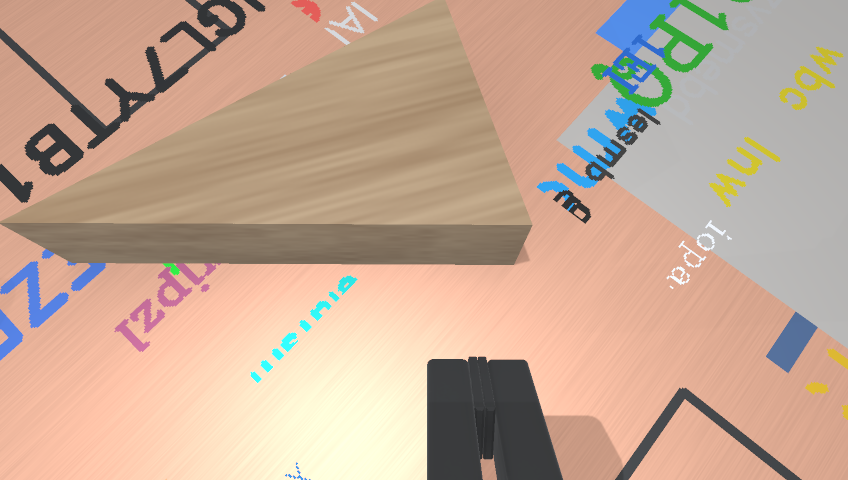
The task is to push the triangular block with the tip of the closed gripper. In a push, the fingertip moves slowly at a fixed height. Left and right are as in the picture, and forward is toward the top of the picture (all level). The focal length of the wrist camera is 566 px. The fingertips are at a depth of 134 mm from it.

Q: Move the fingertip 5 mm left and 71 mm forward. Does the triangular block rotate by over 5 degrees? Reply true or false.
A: true

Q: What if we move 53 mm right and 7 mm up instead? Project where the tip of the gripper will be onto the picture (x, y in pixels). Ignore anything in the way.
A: (717, 375)

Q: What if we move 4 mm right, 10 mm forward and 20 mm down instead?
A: (483, 351)
